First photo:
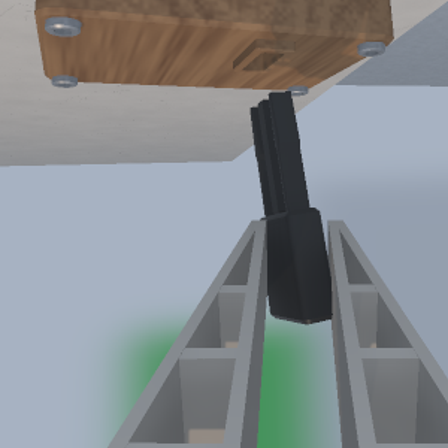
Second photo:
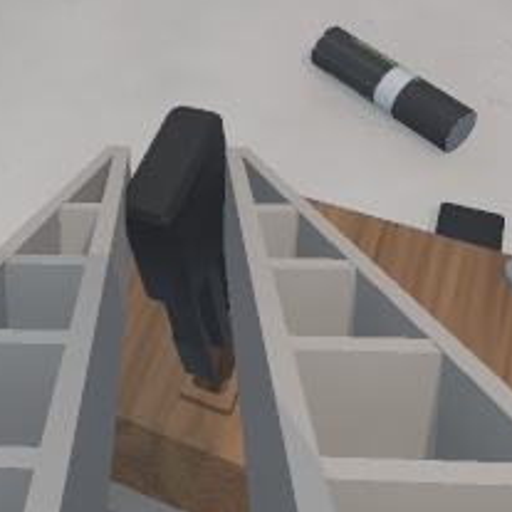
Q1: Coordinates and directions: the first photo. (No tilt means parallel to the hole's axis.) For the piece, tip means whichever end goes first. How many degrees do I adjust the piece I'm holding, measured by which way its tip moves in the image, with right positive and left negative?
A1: 7°

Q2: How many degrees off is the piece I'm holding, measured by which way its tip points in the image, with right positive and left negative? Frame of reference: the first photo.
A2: -7°

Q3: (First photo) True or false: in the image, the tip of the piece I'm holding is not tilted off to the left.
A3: False

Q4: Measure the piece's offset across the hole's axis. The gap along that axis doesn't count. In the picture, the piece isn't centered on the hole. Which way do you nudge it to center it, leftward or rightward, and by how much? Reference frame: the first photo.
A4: Leftward, 1.4 mm

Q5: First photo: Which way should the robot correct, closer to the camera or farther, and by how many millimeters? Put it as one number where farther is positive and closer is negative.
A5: +4.2 mm

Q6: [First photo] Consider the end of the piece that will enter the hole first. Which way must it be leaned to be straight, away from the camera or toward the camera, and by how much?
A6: Toward the camera, 2°

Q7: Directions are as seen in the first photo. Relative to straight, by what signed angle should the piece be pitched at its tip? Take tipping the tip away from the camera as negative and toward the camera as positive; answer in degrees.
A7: +2°

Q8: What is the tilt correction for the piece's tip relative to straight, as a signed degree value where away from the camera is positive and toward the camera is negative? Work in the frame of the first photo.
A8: -2°
